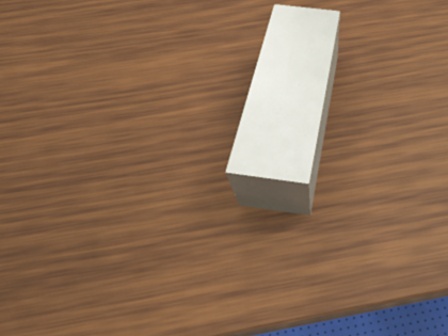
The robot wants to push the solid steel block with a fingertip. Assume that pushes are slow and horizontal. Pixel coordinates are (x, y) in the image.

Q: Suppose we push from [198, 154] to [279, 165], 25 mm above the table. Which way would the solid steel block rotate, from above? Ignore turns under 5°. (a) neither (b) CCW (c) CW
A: b
